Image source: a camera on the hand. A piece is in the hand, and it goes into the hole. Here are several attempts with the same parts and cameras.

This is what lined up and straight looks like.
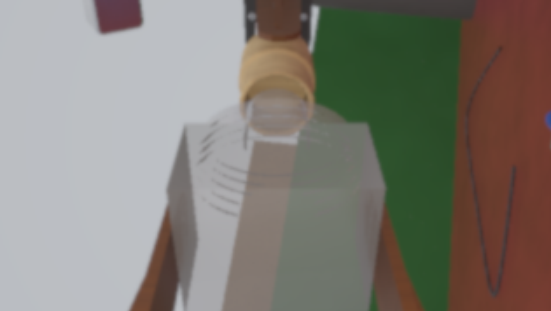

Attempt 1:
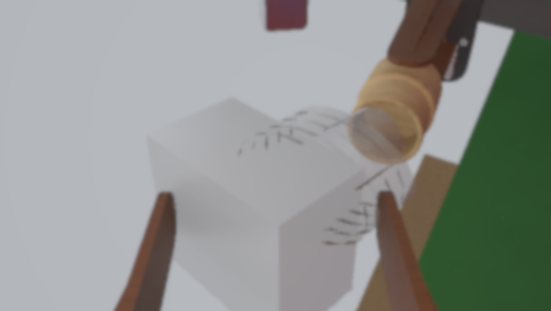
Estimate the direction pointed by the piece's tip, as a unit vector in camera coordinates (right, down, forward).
[0.68, -0.38, 0.62]
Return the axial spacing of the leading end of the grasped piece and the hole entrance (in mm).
12 mm

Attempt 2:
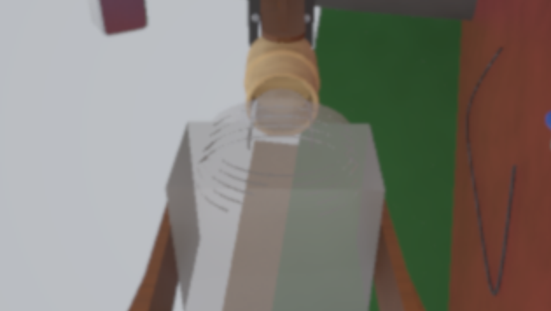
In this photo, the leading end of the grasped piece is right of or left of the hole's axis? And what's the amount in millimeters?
0 mm
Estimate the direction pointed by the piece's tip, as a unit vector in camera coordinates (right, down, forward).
[-0.02, -0.54, 0.84]
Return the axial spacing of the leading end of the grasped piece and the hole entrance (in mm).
10 mm

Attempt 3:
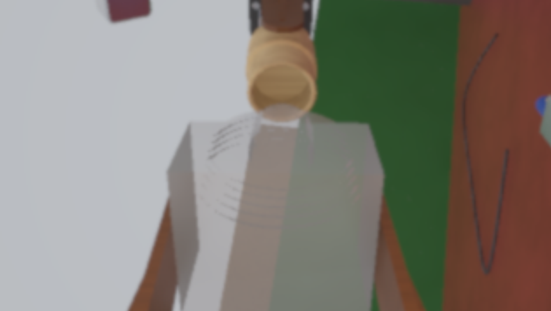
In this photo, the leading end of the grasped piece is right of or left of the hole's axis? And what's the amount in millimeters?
0 mm
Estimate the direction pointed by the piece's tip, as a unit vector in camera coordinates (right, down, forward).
[-0.02, -0.43, 0.90]
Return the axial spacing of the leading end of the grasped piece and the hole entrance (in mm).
25 mm

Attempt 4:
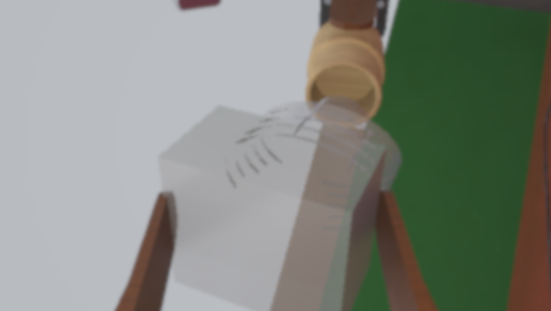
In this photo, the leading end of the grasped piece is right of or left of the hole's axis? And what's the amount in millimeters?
right, 1 mm
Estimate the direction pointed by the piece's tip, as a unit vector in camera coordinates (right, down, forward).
[0.38, -0.48, 0.79]
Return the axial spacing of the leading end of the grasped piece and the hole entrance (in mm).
10 mm
